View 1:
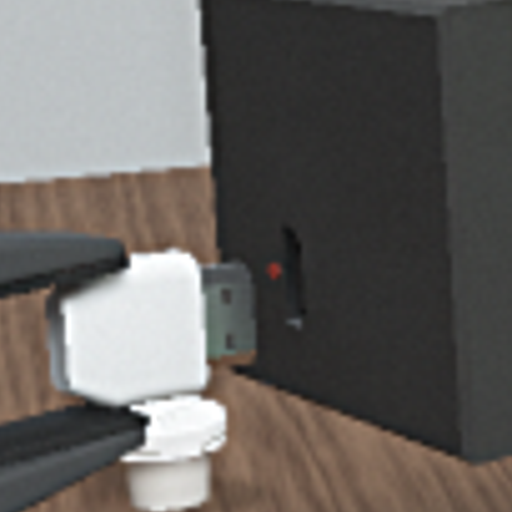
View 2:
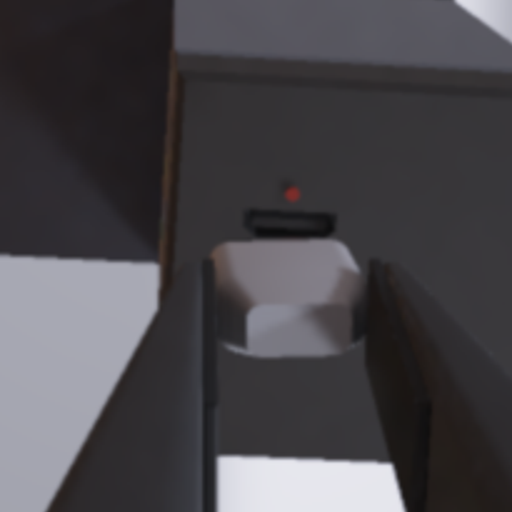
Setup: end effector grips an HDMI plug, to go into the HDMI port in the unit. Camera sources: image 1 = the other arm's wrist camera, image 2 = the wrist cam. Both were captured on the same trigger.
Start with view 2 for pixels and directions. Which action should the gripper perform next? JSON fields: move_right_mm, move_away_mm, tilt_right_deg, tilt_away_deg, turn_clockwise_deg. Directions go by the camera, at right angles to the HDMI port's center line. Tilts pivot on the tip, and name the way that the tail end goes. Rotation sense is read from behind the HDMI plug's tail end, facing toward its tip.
{"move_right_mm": 3.5, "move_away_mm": -0.1, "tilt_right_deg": -3, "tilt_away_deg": 3, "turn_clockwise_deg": 4}
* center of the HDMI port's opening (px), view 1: x=294, y=276
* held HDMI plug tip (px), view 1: x=248, y=312
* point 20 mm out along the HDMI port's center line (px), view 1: x=169, y=303
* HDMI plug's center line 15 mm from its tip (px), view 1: x=149, y=328
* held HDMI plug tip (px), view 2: x=271, y=252
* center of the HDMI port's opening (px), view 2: x=289, y=225
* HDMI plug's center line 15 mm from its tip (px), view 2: x=284, y=290
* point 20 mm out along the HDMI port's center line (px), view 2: x=303, y=280
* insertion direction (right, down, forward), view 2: [-0.02, -0.22, 0.97]
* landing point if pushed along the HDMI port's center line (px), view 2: x=267, y=231
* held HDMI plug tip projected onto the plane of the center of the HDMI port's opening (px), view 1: x=299, y=301
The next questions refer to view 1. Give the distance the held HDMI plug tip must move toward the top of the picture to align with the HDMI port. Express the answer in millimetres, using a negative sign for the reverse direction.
3.5
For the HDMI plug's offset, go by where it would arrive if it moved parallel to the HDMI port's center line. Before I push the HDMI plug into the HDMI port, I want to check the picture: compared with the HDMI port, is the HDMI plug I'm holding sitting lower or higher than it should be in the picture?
lower
